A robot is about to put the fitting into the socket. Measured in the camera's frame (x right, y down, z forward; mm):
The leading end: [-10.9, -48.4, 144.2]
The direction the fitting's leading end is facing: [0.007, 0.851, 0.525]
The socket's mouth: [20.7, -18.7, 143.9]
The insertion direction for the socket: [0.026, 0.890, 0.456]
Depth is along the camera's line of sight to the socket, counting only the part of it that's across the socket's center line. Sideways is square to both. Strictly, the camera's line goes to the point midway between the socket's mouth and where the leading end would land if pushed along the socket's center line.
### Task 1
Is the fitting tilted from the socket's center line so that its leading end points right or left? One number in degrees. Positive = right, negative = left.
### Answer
-1
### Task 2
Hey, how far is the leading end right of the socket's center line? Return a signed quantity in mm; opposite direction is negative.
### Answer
-31.3
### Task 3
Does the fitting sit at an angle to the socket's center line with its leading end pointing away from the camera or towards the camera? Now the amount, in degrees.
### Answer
5 degrees away
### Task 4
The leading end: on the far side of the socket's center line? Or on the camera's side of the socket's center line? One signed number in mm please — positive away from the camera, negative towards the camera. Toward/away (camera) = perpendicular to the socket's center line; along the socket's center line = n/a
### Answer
13.0
